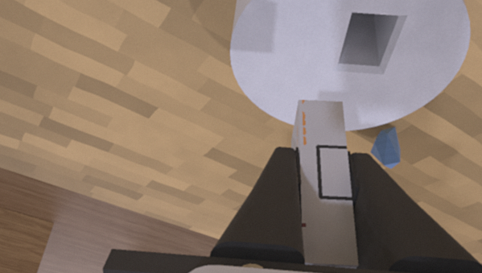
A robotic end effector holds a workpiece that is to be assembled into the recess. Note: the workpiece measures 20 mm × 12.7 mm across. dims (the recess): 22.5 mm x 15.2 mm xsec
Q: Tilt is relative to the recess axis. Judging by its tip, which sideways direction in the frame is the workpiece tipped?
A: Left
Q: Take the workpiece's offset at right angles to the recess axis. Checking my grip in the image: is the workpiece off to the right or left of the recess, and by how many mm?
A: Left, 17.5 mm
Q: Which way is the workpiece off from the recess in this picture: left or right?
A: left
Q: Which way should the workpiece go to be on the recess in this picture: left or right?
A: right
